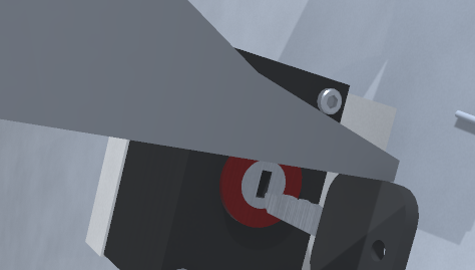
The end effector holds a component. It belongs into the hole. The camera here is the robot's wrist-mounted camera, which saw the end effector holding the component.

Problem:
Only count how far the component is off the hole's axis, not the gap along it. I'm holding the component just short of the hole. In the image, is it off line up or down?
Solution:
down

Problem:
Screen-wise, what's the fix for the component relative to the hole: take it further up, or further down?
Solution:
Take it further up on the screen.

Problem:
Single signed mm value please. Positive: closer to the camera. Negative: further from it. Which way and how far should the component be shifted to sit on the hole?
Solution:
-2.0
